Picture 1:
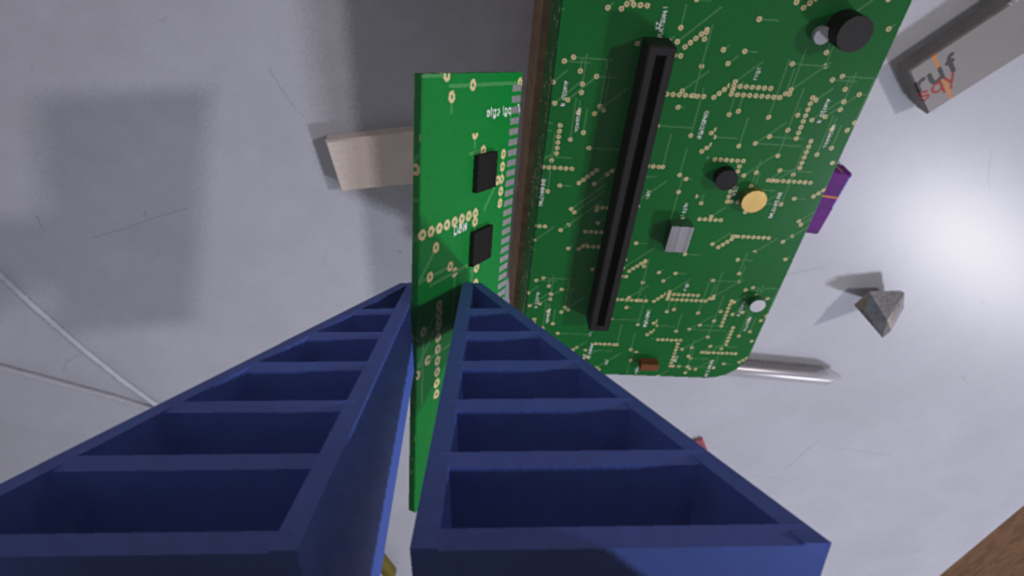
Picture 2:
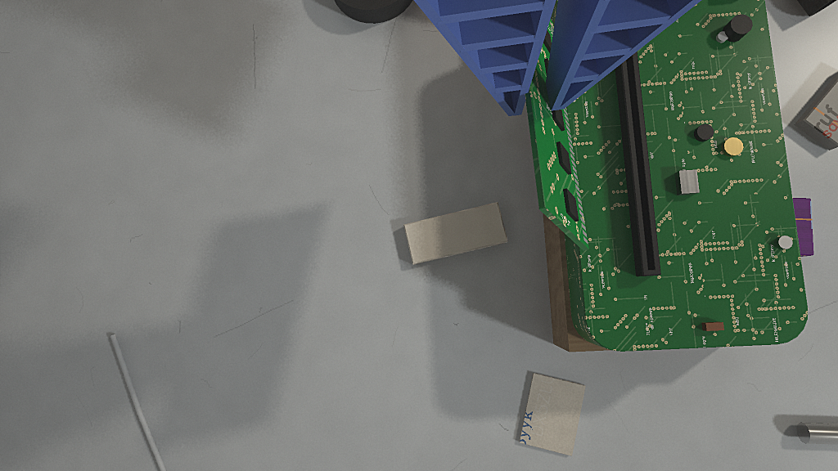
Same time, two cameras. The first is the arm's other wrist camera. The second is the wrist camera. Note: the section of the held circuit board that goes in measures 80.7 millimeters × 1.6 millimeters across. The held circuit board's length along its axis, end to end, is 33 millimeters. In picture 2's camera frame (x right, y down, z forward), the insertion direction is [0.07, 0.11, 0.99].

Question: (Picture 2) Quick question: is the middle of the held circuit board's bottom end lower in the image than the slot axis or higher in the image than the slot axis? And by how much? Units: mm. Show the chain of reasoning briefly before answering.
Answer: Leading end at (566, 126), slot at (639, 157)
Gap along the axis ≈ 32.1 mm
Pushed straight in, it lands at (547, 154)
Its miss has a component of 4.2 px up in the image
Scale that way ≈ 2.68 px/mm
Offset = 4.2 / 2.68 = 1.6 mm
Answer: higher, 1.6 mm

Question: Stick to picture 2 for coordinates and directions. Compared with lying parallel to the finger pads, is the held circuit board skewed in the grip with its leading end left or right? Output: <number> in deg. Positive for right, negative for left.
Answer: 28

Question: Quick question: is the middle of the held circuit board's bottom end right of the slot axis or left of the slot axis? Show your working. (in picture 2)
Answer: Leading end at (566, 126), slot at (639, 157)
Gap along the axis ≈ 32.1 mm
Pushed straight in, it lands at (547, 154)
Its miss has a component of 92.4 px left
Scale that way ≈ 2.8 px/mm
Offset = 92.4 / 2.8 = 33.0 mm
Answer: left

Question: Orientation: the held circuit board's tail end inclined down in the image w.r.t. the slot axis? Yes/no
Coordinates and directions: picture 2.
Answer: no

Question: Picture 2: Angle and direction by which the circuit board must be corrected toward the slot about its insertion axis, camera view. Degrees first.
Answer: 4° clockwise

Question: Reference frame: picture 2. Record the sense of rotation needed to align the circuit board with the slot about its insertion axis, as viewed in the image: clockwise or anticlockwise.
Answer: clockwise
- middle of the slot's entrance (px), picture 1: (625, 213)
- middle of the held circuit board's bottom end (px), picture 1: (504, 270)
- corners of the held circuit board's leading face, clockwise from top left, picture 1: (515, 81), (522, 82), (495, 420), (489, 418)
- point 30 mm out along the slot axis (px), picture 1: (648, 283)
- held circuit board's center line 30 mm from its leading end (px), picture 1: (424, 320)
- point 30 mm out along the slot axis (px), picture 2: (675, 131)
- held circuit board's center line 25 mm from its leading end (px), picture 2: (535, 81)
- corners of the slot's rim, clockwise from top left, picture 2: (625, 53), (632, 53), (654, 266), (648, 266)
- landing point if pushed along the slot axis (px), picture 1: (502, 195)
